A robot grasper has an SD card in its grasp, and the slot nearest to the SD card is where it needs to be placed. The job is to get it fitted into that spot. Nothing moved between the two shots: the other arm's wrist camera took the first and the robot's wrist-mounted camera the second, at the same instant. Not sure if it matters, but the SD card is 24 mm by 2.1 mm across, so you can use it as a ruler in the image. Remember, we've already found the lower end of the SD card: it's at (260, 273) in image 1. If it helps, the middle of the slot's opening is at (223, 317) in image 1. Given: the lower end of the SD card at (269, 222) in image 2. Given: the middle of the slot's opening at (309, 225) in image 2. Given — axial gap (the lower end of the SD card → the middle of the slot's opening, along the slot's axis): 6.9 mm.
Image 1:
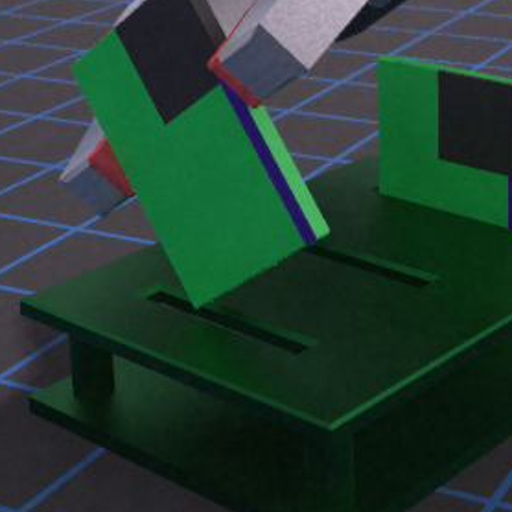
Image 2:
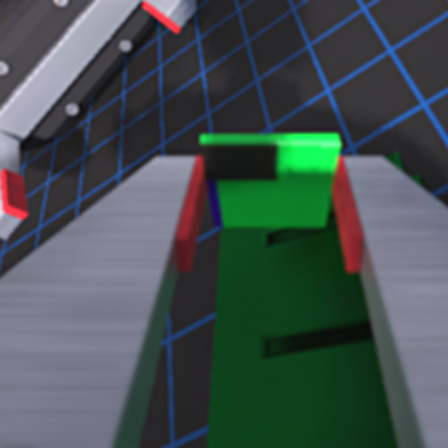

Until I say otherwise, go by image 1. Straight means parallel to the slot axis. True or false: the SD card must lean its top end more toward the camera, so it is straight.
True

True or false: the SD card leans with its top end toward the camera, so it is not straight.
False

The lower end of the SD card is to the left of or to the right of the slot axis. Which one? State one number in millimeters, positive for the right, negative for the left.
4.3

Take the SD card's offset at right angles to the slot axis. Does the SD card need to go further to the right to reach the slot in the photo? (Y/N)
N

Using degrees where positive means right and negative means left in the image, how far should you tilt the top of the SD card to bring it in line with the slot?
25°

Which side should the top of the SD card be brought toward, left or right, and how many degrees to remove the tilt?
Right, 25°

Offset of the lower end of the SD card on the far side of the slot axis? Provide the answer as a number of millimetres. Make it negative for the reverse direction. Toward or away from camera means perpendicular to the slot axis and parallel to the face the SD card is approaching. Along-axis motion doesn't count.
-4.2

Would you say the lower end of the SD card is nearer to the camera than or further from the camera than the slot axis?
Nearer
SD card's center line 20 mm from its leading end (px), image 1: (176, 113)
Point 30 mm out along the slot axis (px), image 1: (209, 62)
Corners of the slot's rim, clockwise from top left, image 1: (142, 293), (159, 285), (312, 342), (295, 351)
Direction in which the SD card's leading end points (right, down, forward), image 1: [0.48, 0.87, -0.11]
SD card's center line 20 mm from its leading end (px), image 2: (269, 175)
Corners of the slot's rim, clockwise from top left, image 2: (264, 232), (358, 205), (360, 217), (264, 244)
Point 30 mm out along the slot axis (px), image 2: (225, 171)
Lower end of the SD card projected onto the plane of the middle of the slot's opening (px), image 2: (286, 232)
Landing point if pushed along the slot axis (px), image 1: (263, 330)

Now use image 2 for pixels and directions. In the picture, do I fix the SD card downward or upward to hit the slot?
Fix it upward in the picture.

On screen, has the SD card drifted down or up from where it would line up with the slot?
Down
